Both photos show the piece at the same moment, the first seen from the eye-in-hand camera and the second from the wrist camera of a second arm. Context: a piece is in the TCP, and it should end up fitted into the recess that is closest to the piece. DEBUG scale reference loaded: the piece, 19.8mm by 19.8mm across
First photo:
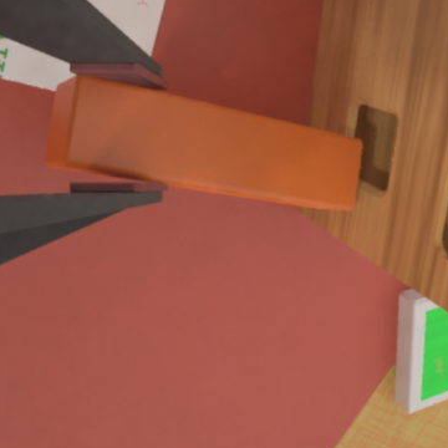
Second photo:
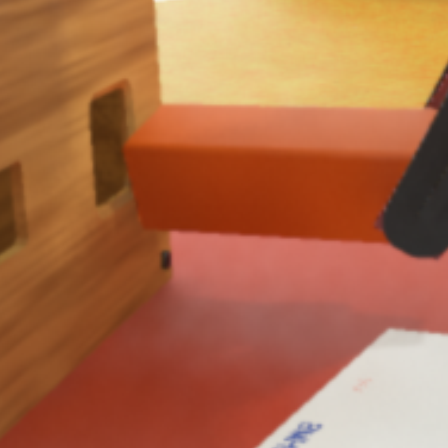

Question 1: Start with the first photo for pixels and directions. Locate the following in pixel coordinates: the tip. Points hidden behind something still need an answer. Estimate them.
[339, 175]

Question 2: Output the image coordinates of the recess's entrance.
[367, 146]

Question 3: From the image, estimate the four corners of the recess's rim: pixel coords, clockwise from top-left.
[353, 101], [396, 115], [383, 194], [342, 173]

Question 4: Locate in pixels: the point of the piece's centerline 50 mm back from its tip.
[172, 143]

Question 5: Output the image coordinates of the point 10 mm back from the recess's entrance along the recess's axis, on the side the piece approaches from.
[336, 145]

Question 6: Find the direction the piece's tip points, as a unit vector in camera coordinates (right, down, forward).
[0.81, 0.15, 0.56]

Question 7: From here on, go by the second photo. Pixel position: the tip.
[151, 166]

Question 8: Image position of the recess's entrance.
[114, 147]

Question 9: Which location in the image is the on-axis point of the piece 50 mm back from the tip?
[383, 175]

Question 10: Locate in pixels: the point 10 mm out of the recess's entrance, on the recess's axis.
[163, 148]

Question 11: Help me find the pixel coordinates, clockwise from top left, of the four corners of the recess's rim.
[91, 104], [129, 84], [136, 187], [99, 213]

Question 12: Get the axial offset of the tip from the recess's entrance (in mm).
3.8 mm

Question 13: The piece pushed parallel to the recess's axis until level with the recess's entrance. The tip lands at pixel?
[133, 165]

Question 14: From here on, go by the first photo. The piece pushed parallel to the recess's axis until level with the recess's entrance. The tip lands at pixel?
[351, 175]

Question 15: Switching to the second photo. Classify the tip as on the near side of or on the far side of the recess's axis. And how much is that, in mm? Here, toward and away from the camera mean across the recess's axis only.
Far side, 11.0 mm

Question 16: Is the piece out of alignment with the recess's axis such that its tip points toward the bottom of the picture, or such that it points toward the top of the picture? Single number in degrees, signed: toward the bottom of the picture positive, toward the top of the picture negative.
-1

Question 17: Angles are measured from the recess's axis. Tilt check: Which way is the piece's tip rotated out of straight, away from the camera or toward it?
The tip is rotated 9° away from the camera.

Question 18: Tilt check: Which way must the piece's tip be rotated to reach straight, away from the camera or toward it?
The tip must be rotated 9° toward the camera.

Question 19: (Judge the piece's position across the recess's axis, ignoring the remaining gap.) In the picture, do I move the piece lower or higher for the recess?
Move it higher in the picture.

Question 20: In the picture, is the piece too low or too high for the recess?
It's too low in the picture.

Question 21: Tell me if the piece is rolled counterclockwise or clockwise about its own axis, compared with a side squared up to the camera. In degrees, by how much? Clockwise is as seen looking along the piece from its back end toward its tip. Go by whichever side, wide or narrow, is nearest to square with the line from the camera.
Counterclockwise, 29 deg

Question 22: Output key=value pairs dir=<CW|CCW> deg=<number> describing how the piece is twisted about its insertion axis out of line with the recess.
dir=CCW deg=16

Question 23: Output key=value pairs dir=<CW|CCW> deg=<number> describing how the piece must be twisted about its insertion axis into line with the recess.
dir=CW deg=16

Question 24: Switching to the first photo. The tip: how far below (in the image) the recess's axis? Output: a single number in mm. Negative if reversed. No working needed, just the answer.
8.3

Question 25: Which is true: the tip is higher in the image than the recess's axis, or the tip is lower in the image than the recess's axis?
Lower
